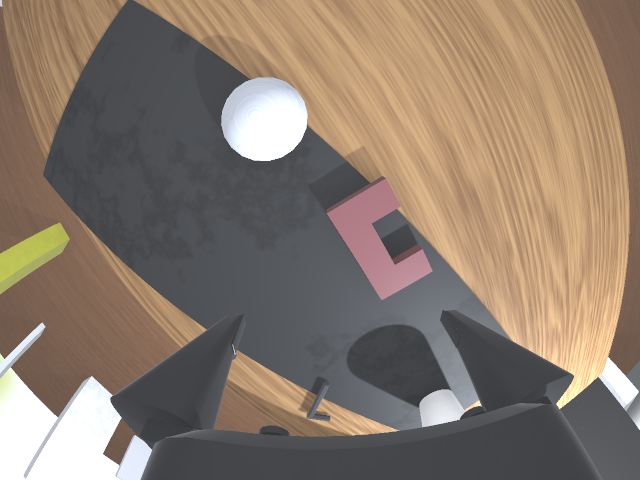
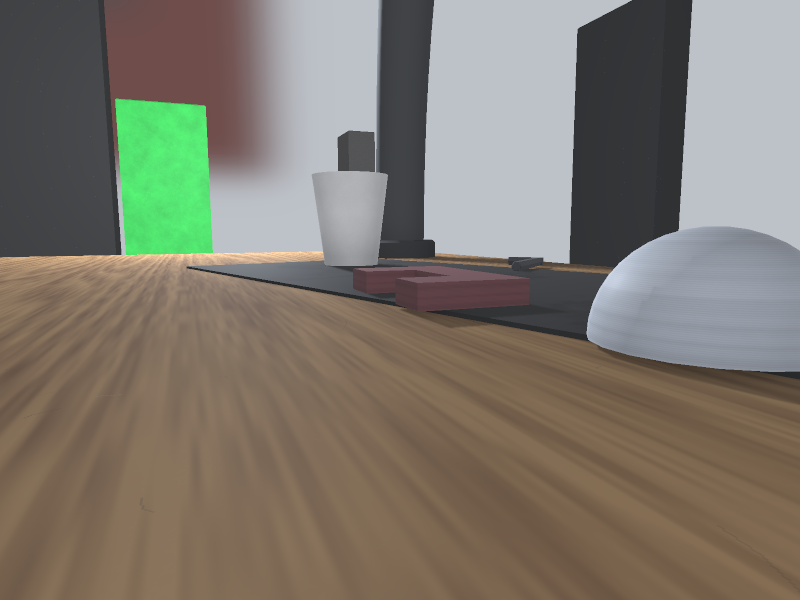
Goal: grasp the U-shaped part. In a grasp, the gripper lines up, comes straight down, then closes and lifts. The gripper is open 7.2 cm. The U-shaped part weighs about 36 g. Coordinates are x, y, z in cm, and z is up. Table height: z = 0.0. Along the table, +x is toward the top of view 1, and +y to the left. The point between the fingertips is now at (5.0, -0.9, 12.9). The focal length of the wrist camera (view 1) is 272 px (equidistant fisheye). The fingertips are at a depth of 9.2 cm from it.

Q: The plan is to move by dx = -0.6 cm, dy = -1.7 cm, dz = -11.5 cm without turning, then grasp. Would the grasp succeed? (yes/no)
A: no

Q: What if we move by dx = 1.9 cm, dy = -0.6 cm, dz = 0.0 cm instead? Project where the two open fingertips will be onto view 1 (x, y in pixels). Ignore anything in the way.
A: (253, 272) and (465, 269)

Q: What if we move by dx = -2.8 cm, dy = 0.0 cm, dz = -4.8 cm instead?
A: (271, 306) and (399, 304)

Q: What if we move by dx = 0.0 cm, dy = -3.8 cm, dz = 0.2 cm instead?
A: (353, 323) and (518, 307)

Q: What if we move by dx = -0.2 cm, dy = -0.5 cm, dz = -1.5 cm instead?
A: (265, 300) and (437, 296)
